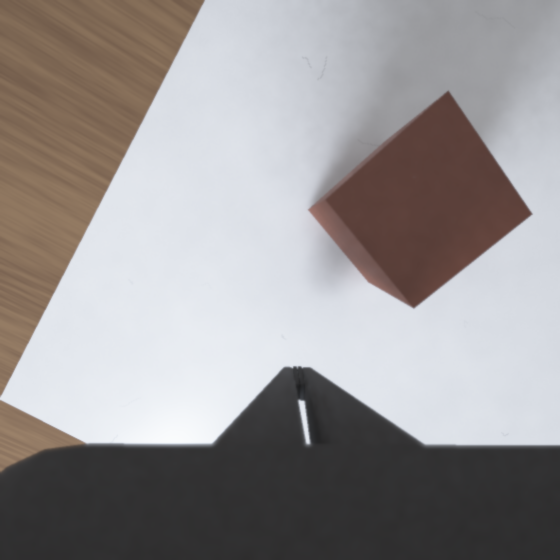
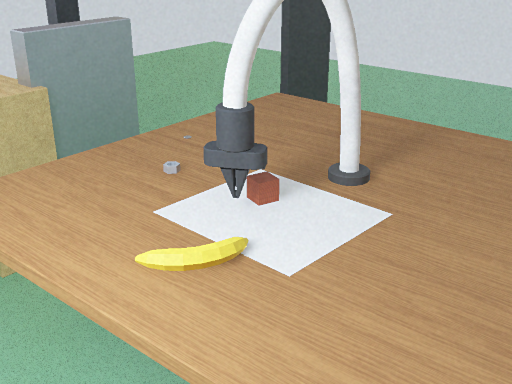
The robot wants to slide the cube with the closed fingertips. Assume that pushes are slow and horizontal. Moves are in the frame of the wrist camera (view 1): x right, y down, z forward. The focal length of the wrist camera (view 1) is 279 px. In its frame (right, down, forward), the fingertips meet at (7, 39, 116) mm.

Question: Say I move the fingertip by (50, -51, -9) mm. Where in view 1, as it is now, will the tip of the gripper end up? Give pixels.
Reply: (426, 248)

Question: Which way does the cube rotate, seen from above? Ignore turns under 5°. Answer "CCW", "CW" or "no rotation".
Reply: CCW

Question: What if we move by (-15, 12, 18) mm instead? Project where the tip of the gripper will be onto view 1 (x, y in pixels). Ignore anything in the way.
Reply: (263, 384)
